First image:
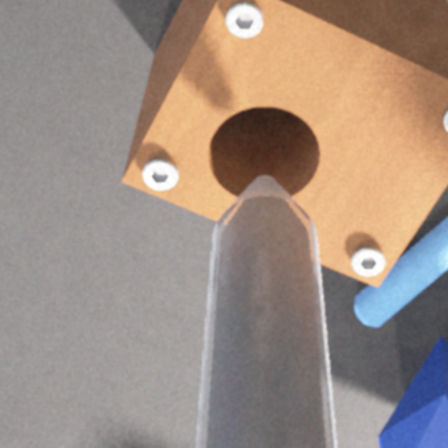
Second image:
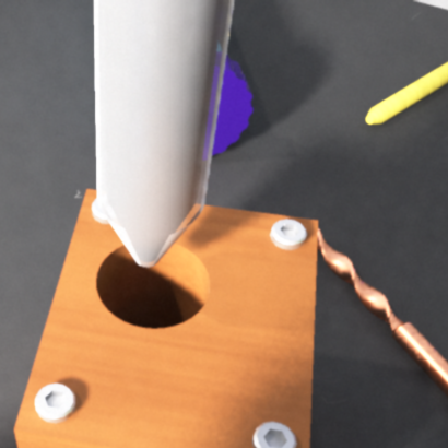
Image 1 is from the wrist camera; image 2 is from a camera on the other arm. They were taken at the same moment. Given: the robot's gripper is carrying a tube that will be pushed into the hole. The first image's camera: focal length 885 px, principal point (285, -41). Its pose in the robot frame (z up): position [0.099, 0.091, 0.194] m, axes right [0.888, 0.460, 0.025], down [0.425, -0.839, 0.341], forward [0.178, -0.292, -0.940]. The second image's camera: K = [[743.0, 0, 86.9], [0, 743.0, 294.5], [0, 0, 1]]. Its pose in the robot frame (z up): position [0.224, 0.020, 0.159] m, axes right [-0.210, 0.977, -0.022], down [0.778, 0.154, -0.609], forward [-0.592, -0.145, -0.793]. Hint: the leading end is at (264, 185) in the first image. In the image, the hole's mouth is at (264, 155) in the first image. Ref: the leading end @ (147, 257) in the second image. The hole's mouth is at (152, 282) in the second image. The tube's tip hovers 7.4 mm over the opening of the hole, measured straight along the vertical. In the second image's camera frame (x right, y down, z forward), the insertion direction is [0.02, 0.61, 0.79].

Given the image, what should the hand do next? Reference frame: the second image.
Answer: It's lined up and straight, so slide it straight in.
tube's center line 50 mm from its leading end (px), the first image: (266, 420)
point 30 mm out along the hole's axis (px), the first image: (264, 263)
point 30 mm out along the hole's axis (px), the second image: (162, 157)
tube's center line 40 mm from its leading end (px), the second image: (159, 59)
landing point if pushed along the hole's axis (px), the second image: (145, 283)
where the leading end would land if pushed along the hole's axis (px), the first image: (264, 162)
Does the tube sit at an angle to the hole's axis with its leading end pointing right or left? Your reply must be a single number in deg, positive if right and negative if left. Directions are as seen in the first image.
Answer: 0
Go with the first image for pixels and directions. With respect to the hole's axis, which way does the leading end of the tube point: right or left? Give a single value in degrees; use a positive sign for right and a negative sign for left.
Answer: 0
